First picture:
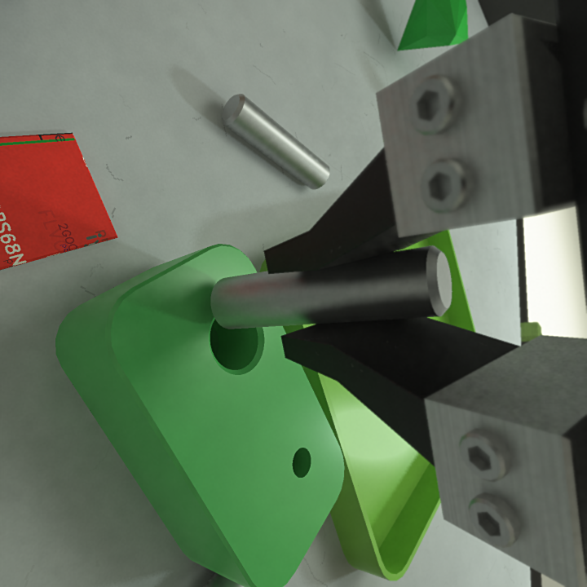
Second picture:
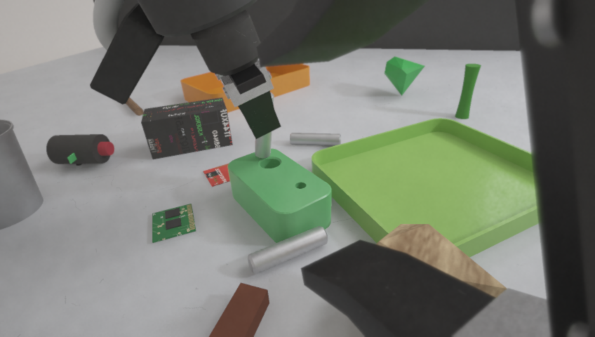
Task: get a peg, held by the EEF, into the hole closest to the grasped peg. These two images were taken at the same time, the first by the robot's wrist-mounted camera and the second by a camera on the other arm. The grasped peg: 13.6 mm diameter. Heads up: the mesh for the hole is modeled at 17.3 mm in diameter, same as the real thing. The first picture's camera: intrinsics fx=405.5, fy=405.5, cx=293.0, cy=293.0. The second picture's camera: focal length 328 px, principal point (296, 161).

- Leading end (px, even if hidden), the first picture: (225, 303)
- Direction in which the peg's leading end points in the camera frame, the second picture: [-0.09, 0.84, 0.53]
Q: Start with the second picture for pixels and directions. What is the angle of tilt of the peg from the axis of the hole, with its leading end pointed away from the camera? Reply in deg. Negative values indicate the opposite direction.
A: +3.1
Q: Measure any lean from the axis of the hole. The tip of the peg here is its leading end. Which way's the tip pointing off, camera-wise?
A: Away from the camera.
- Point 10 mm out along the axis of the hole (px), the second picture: (268, 152)
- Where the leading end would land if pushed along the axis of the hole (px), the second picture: (262, 157)
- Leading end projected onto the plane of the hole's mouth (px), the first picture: (219, 304)
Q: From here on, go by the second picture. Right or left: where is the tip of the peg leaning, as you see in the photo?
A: left
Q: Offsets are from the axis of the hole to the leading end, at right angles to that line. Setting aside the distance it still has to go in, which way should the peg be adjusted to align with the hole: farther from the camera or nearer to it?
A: Nearer
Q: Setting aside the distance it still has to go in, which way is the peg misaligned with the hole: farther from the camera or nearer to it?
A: Farther
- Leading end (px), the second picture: (262, 155)
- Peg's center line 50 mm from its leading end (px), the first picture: (411, 283)
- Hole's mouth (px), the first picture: (238, 338)
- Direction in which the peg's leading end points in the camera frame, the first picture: [-0.83, 0.09, 0.55]
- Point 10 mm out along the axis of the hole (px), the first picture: (263, 335)
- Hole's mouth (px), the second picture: (269, 162)
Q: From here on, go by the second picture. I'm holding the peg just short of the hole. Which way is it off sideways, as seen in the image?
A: Left.
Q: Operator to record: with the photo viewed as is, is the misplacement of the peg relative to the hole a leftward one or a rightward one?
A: Leftward
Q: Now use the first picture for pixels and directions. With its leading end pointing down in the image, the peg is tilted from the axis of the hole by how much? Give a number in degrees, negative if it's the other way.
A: -3.7
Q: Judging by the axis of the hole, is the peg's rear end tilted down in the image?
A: Yes
